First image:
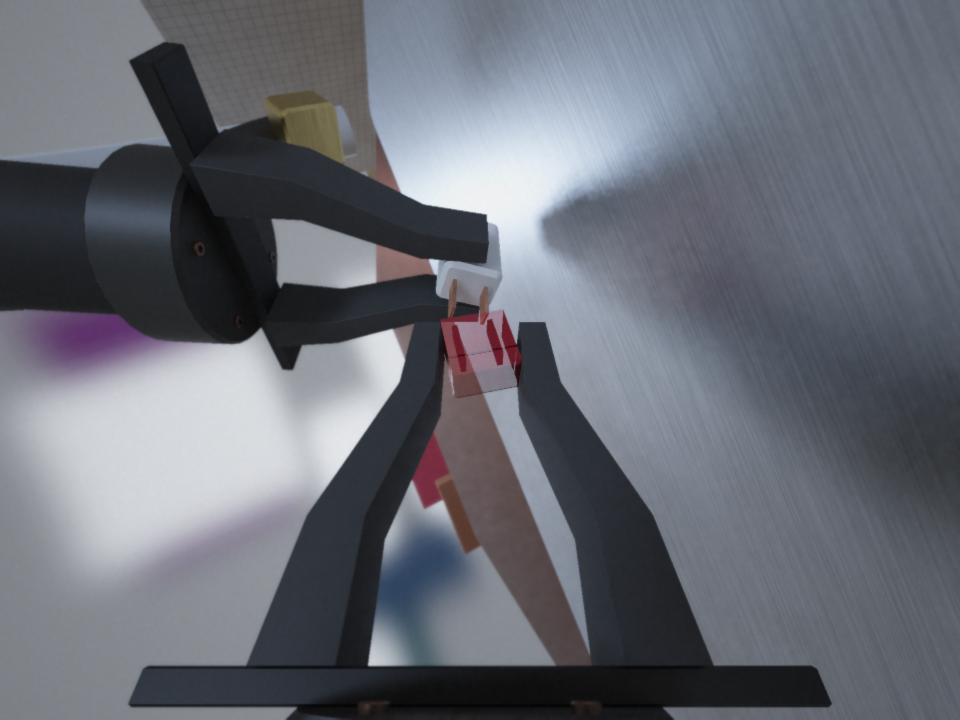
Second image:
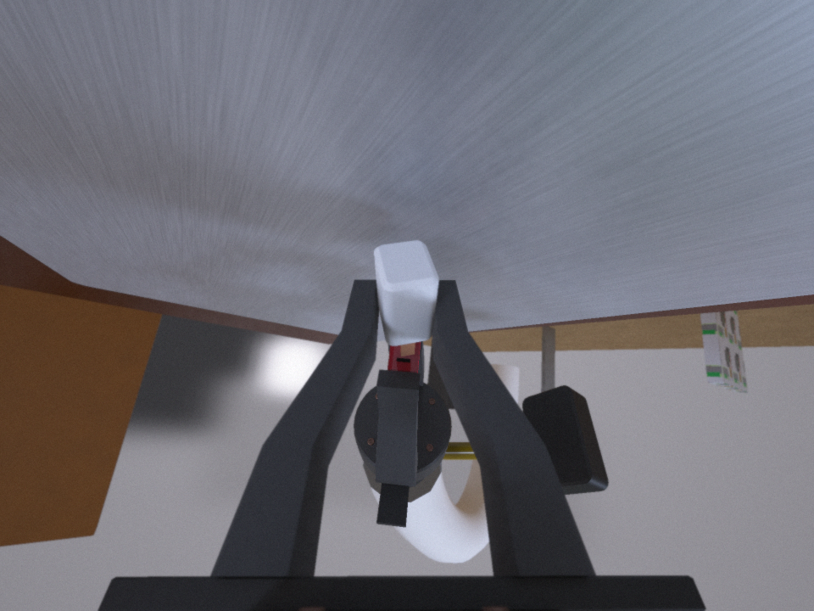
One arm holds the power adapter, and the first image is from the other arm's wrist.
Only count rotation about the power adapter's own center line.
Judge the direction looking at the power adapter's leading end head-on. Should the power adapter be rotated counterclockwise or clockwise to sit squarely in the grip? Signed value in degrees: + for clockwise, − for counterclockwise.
-12
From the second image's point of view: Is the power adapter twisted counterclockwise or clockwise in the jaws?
counterclockwise
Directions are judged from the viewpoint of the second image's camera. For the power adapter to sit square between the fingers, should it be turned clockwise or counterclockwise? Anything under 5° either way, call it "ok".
clockwise
